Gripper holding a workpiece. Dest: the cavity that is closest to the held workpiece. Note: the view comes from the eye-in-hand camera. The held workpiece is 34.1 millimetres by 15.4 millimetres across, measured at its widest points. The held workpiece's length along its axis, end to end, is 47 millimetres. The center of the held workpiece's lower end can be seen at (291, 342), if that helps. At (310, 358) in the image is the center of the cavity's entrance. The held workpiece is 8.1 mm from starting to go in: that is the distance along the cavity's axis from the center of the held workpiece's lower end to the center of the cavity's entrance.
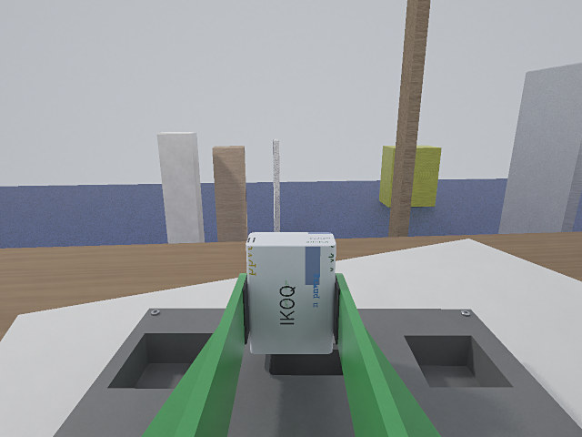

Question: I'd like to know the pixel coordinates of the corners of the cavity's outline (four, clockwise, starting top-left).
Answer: (271, 345), (347, 346), (353, 371), (268, 371)

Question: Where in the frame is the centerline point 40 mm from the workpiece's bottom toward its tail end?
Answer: (291, 255)

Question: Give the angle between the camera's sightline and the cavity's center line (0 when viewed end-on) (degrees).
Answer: 51.3 degrees

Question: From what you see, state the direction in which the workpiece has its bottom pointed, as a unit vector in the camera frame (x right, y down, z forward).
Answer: [0.00, 0.96, 0.27]

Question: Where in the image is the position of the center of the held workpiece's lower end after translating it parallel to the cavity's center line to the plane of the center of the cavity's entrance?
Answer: (291, 358)

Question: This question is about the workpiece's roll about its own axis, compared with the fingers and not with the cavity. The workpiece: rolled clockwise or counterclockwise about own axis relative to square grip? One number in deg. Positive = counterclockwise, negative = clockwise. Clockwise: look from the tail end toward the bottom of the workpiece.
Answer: 0.0

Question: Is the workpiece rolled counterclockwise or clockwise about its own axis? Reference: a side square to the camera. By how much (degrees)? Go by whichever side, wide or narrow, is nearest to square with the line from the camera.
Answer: clockwise, 0.1 degrees

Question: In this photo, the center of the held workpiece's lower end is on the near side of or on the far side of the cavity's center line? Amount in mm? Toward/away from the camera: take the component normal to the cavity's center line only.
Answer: 0 mm

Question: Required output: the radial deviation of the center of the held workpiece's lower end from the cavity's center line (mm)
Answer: 8 mm
